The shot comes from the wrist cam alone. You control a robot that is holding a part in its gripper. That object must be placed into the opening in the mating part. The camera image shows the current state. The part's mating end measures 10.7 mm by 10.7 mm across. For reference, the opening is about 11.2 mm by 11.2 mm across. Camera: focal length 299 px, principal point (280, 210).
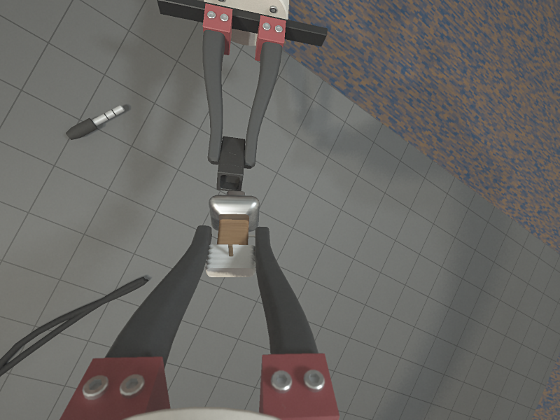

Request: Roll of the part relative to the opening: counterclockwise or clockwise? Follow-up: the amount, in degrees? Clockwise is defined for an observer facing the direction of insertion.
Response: counterclockwise, 6°

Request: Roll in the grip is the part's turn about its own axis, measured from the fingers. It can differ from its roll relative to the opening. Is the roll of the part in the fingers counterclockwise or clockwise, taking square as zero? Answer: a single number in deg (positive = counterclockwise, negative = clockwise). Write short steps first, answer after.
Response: Across its tip, its midline runs from (227, 196) to (244, 197)
Square in the fingers, that would run from (227, 196) to (244, 197)
So it's rolled about 0°
Answer: 0

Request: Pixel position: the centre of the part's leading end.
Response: (236, 197)

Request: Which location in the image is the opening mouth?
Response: (229, 182)

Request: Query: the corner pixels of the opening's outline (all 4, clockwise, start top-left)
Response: (220, 174), (239, 177), (238, 190), (219, 188)

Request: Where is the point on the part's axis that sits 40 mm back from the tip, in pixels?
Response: (231, 255)

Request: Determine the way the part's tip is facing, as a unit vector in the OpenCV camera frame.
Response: [-0.05, -0.75, 0.67]

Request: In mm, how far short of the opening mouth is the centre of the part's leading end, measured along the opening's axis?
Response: 10.8 mm

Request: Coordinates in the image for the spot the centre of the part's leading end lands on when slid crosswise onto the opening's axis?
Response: (228, 195)

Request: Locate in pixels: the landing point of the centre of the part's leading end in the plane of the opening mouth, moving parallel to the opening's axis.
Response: (237, 184)

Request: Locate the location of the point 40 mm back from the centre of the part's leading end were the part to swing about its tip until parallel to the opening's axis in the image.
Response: (231, 255)
